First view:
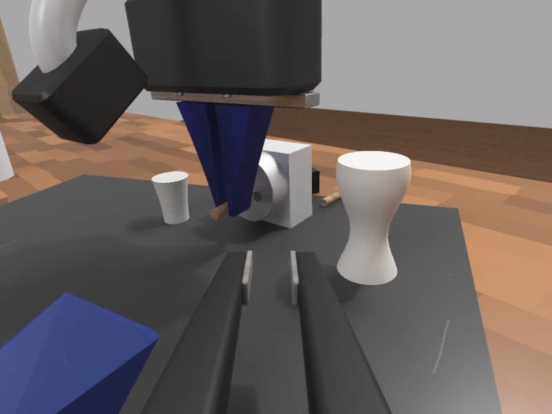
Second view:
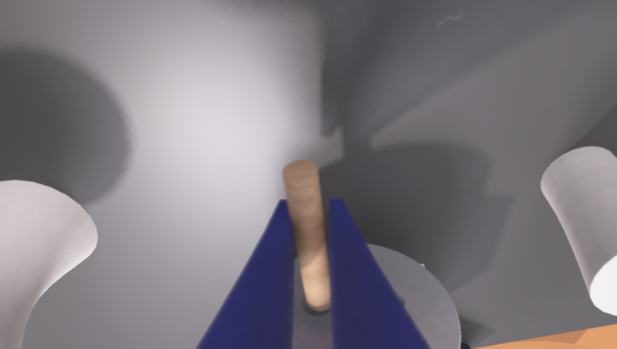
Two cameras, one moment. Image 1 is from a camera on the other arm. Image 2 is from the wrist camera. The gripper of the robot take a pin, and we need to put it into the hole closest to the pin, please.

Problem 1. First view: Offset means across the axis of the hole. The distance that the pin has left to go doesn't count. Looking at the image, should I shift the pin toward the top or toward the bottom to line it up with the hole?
Shift it toward the bottom of the image.
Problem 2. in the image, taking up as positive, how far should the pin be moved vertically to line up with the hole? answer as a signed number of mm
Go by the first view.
-3.0 mm
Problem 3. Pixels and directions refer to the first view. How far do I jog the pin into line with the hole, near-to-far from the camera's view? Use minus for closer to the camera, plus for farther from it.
+1.0 mm
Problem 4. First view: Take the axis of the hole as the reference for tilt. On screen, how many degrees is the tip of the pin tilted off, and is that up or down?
3°, up
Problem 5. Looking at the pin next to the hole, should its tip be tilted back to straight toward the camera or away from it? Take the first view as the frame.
Its tip should be tilted back toward the camera.
